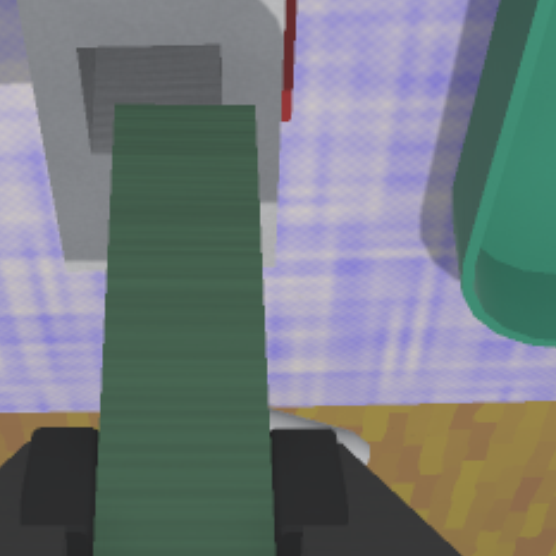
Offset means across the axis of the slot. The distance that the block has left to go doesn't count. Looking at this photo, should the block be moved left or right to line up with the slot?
It should be moved left.
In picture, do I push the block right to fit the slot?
No
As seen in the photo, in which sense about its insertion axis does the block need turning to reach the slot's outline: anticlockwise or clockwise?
anticlockwise
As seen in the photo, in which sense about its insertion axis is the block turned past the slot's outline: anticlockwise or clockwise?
clockwise
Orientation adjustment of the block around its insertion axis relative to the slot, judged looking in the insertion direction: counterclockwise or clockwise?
counterclockwise
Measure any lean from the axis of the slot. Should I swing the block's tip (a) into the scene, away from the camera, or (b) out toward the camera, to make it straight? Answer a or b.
b
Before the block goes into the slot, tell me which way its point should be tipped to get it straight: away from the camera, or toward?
Toward
